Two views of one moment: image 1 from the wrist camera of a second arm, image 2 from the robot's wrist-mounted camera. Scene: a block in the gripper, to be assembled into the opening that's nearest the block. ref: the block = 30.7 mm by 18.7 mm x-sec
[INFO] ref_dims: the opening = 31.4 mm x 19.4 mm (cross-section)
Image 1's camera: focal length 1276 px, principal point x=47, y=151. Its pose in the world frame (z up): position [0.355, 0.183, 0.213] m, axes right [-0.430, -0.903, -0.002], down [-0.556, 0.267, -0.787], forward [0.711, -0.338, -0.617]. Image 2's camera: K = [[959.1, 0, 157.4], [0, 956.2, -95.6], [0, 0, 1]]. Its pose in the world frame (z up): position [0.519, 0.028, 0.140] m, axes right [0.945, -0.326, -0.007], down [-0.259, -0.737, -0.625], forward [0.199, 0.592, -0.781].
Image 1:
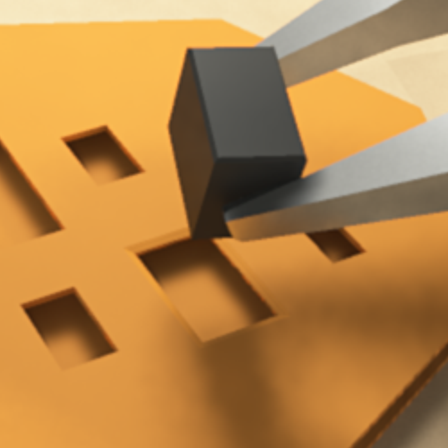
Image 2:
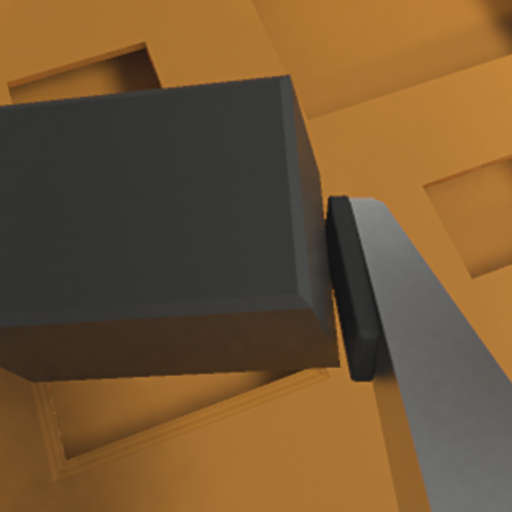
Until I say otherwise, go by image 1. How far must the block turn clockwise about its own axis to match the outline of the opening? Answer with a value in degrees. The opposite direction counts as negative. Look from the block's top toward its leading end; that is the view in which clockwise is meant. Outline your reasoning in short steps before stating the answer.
Across its leading end, its midline runs from x=181, y=183 to x=258, y=181
Matched to the opening, that would run from x=186, y=193 to x=254, y=171
So it's rolled about 19° clockwise
So: -19
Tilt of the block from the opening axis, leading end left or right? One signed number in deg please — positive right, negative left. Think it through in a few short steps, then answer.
Leading end at x=220, y=182
20 mm back along its center line: x=239, y=122
If it were straight, that would be at x=228, y=107
The difference has a component of 12.1 px right
At about 4.93 px/mm, that's 12.1 / 4.93 = 2.5 mm
Its top leans asin(2.5 / 20) = 7° that way, so its leading end points left
So: -7
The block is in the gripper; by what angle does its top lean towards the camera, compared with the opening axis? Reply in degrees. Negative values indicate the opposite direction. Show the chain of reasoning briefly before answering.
If it were straight, the block would be seen about 51° from end-on
It's seen about 40° from end-on
Its top leans 51 - 40 = 11° towards the camera, so its leading end points away from the camera
So: 11
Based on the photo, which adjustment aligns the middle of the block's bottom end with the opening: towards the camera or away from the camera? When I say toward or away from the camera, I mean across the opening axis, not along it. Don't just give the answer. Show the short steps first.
Image 1: leading end at x=220, y=182, opening at x=204, y=280
Image 2: leading end at x=181, y=277, opening at x=164, y=332
Let g be the gap along the axis, d the offset away from image 1's camera, and s the offset to the right in image 1
s ≈ 1.2 mm
In image 1 it looks 21.4 mm out along the axis: 0.73 g + 0.69 d = 21.4
In image 2 it looks 1.8 mm across the axis (right is positive): 0.96 d - 0.28 s = 1.8
Solving: g = 27.2 mm, d = 2.2 mm
So: towards
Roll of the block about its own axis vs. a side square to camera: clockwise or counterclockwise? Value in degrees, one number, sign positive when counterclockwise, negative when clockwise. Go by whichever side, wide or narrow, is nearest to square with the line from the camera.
24
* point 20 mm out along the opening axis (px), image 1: x=211, y=214
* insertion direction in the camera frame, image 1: [0.00, 0.79, 0.62]
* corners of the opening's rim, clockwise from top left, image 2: x=26, y=298, x=250, y=221, x=308, y=367, x=65, y=459
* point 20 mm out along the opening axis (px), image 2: x=164, y=282
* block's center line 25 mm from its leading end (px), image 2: x=117, y=203
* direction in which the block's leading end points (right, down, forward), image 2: [0.23, 0.56, 0.80]
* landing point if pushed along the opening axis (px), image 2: x=179, y=346
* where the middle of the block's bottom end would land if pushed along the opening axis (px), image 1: x=210, y=274
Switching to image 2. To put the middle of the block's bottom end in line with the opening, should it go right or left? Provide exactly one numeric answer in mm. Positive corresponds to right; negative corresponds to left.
-1.8
